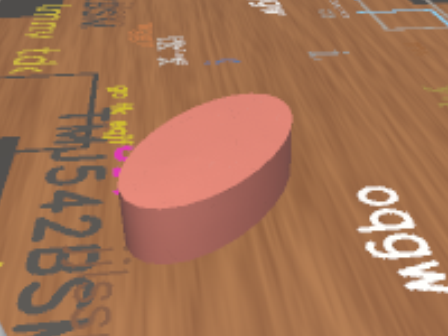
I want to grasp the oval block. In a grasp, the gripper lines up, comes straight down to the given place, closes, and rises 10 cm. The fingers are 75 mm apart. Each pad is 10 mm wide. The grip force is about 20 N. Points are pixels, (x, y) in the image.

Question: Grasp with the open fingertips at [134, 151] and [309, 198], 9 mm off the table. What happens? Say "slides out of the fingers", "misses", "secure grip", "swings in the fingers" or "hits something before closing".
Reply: secure grip
